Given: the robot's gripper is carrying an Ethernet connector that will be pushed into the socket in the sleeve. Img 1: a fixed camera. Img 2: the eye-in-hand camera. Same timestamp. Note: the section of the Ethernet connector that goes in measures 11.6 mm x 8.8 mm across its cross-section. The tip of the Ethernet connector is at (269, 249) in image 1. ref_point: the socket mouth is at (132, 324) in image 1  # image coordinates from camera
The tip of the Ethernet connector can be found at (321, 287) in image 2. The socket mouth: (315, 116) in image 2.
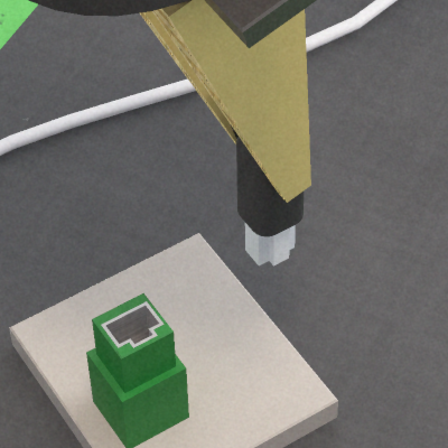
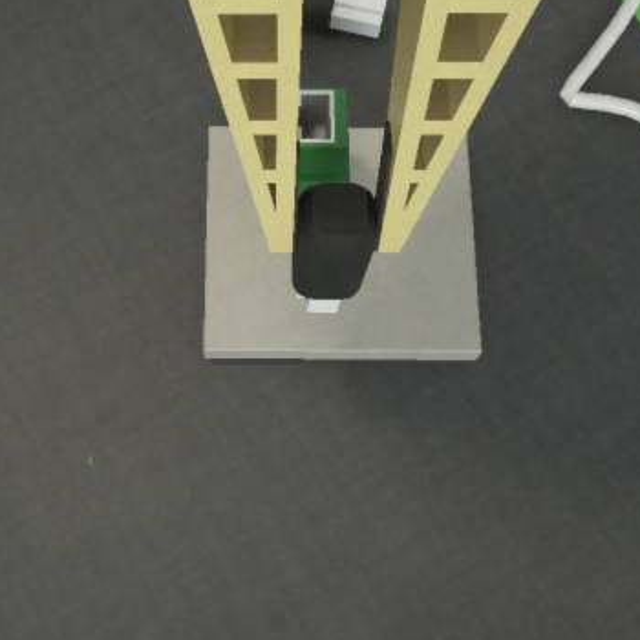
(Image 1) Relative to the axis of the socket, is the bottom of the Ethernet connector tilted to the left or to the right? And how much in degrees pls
0.0 deg
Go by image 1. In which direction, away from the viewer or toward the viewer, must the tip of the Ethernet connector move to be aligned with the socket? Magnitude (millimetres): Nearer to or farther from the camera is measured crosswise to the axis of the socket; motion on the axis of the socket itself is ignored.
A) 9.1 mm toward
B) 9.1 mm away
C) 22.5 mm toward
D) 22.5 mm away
C
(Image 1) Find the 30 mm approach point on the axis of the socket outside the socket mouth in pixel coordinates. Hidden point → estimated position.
(125, 252)
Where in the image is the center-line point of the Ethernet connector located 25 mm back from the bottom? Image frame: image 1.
(270, 187)
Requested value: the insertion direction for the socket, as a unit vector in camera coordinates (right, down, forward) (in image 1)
[0.03, 0.64, 0.76]
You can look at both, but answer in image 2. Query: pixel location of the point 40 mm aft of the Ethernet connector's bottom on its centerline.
(336, 223)
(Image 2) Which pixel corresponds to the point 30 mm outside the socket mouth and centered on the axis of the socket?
(325, 50)
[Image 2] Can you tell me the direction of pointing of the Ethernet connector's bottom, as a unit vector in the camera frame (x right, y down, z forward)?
[-0.01, 0.31, 0.95]
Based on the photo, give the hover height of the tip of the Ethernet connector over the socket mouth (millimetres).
1.1 mm
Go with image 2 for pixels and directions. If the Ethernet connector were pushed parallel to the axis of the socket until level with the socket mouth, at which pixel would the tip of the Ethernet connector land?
(320, 289)
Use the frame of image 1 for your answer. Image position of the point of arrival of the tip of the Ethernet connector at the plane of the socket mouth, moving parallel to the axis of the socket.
(269, 251)
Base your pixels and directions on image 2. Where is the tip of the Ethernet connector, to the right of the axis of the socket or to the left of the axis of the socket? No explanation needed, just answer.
right
